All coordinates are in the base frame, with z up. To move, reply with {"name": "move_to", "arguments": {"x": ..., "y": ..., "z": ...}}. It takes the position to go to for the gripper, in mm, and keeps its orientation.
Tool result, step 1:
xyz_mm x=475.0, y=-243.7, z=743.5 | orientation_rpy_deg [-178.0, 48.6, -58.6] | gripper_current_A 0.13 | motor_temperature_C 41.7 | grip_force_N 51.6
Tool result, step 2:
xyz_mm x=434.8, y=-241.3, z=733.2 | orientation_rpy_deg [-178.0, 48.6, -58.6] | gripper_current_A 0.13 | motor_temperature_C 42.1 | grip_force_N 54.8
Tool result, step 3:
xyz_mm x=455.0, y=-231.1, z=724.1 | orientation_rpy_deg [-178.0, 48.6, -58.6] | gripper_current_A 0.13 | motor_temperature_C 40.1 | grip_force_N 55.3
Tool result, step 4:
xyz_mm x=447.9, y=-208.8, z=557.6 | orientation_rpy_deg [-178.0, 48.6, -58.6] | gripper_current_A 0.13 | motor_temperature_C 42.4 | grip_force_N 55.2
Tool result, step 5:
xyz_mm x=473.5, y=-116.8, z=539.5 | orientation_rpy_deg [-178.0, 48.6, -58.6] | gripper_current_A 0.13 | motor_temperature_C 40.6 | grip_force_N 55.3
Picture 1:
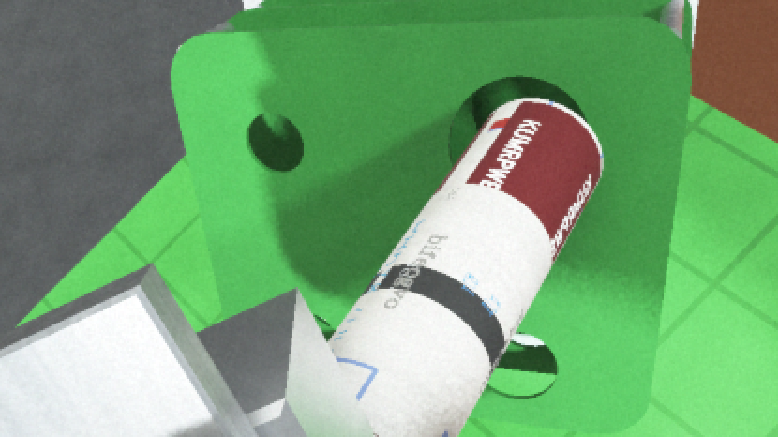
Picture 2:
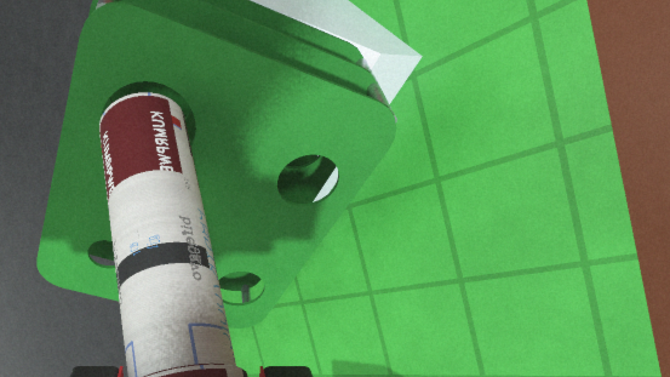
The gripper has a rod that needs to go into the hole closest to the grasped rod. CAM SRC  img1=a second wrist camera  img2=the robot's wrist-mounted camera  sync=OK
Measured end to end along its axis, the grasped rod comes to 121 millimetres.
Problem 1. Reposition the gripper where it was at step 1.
{"name": "move_to", "arguments": {"x": 475.0, "y": -243.7, "z": 743.5}}
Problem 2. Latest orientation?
[-178.0, 48.6, -58.6]
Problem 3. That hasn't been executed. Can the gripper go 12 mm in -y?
{"name": "move_to", "arguments": {"x": 473.5, "y": -128.8, "z": 539.5}}
